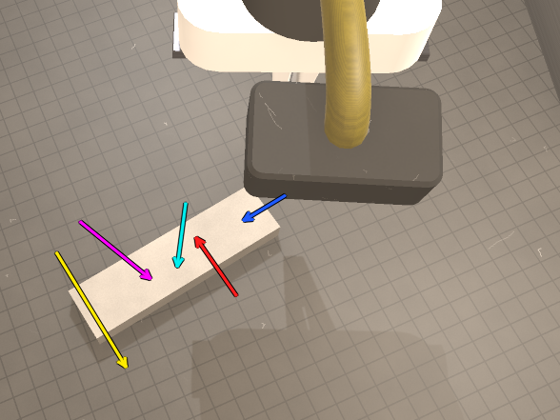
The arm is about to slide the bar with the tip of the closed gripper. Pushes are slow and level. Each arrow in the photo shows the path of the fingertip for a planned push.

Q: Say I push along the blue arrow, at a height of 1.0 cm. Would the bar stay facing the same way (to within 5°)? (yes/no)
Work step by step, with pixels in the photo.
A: The push goes from (284, 195) to (244, 220).
In the photo, it goes mostly left.
The center of mass is at (176, 262).
The push's line passes through the center of mass.
Pushing left, through the center of mass, slides it with almost no turn.
Answer: yes
